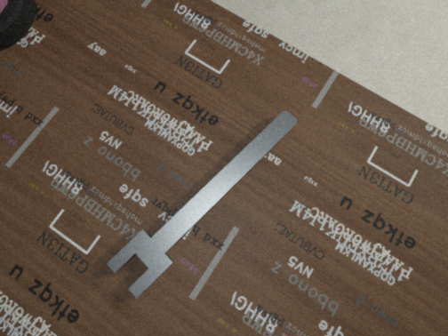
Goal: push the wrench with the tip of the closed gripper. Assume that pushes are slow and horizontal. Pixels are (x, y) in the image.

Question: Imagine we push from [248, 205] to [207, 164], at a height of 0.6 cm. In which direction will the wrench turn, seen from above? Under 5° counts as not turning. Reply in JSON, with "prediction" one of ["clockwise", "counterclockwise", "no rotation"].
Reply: {"prediction": "counterclockwise"}
